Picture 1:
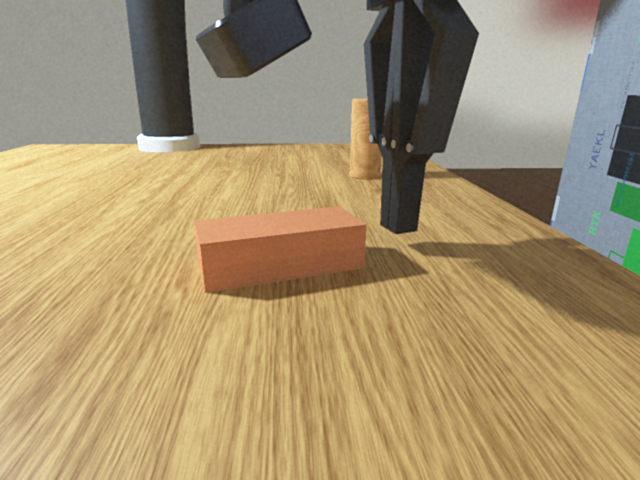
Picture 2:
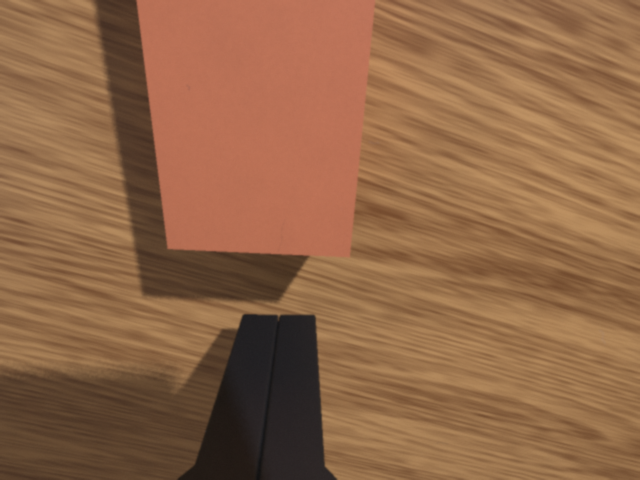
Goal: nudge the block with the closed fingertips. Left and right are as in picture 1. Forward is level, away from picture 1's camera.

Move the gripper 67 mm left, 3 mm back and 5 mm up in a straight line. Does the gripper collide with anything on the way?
Yes
